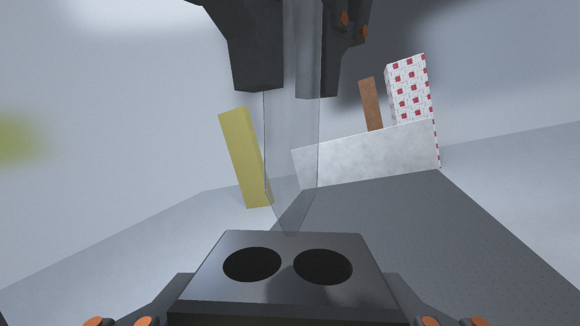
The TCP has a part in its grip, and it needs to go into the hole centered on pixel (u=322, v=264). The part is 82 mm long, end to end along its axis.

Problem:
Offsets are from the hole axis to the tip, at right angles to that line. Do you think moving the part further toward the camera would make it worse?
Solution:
No
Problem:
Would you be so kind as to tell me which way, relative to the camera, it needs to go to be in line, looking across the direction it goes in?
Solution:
Toward the camera
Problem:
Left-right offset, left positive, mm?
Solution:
13 mm
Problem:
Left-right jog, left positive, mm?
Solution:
-13 mm
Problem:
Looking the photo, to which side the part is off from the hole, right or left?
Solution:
Left
